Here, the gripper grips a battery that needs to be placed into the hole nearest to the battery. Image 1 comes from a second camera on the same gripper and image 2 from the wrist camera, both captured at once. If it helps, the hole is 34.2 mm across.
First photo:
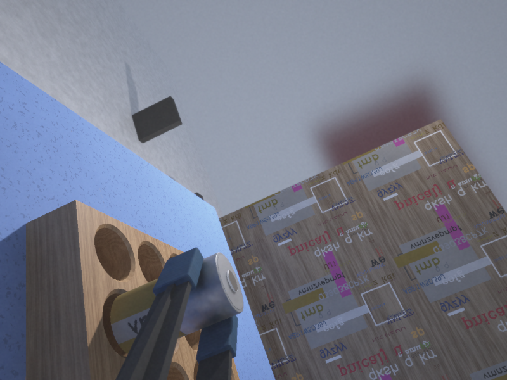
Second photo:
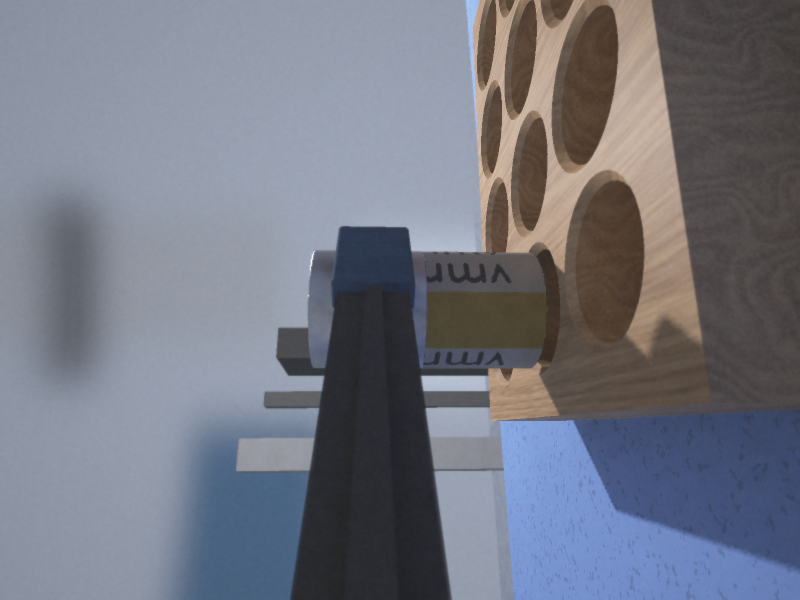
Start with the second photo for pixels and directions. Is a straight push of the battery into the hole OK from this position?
No. Move the battery 0.0007 m toward the top of the picture and 0.0022 m away from the viewer. Then push it straight in.
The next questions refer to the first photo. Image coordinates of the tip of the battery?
(129, 323)
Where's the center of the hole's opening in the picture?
(126, 322)
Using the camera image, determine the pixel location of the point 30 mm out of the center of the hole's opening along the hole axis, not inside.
(174, 301)
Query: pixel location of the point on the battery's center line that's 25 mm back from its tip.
(170, 306)
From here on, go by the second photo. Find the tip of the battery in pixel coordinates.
(528, 310)
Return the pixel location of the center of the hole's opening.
(536, 308)
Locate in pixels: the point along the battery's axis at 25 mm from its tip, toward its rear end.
(442, 309)
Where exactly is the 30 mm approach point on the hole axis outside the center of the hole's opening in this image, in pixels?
(434, 307)
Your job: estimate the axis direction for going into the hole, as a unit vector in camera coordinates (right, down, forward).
[1.00, 0.01, 0.05]
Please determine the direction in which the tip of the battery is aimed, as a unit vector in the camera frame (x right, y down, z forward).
[1.00, 0.01, 0.05]
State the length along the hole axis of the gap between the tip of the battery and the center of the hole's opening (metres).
0.0029 m
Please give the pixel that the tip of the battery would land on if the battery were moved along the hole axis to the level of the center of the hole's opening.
(539, 310)
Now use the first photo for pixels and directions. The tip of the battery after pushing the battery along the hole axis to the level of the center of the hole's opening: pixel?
(125, 325)
